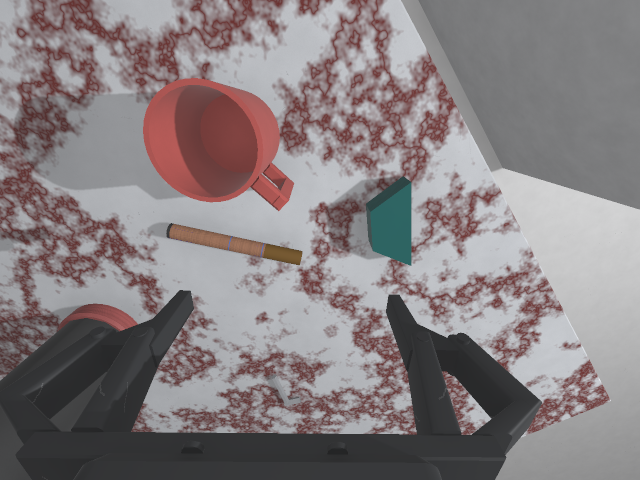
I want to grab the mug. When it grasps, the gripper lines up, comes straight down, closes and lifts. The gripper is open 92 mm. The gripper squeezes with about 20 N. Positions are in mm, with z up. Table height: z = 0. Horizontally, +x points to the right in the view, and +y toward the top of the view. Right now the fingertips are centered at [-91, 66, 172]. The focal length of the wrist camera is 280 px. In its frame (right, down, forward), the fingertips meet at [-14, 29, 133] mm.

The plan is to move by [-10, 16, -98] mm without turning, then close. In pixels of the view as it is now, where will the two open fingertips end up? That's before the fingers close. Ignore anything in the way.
[226, 203] and [347, 207]

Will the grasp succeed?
No
